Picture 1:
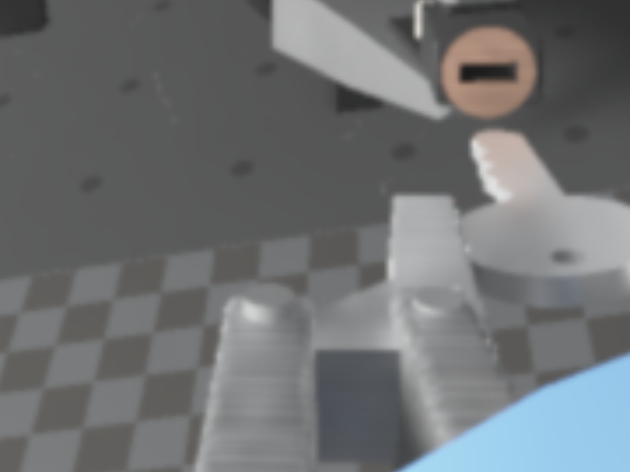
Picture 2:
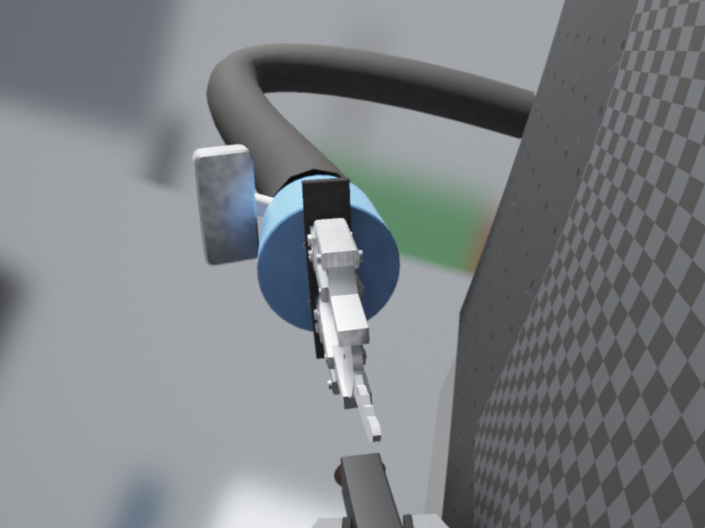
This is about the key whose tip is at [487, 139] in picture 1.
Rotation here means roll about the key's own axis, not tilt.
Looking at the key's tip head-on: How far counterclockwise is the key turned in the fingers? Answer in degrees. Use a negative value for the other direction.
-6.1
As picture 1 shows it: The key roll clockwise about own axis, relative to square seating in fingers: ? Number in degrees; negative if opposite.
-6.1
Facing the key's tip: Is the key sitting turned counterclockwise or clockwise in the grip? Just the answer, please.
clockwise
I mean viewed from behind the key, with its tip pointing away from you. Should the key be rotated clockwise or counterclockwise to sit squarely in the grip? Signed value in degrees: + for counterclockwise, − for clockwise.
-6.1
